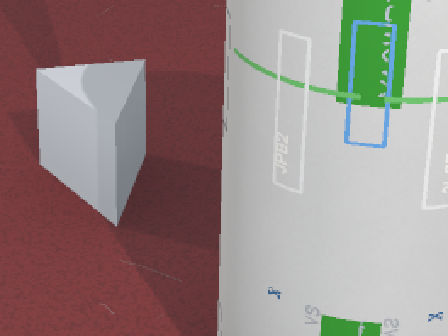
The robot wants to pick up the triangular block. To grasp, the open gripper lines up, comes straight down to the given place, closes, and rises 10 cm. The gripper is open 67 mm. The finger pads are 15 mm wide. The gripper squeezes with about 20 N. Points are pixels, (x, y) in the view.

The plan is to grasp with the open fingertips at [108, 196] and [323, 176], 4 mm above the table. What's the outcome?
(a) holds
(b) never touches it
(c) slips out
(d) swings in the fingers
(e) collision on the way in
e
